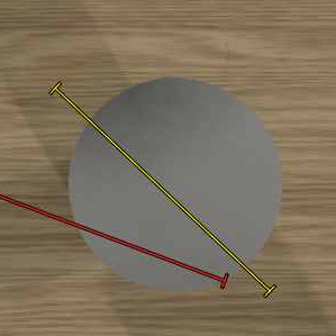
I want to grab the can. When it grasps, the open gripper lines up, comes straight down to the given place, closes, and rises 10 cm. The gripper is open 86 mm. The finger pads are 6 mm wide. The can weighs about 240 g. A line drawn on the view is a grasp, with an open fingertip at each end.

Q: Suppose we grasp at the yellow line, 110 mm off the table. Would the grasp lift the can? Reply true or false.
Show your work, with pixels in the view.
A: Open fingertips: (55, 88) and (269, 290)
Way in: clear.
The fingers overlap it by 24 mm from their tips.
Width at the pads: 52 mm
Once gripped, the pads press on it head-on.
Weight: about 240 g
Center of mass: (147, 192), 2 mm horizontally from the middle of where it's gripped
The pads can hold that.
Answer: true
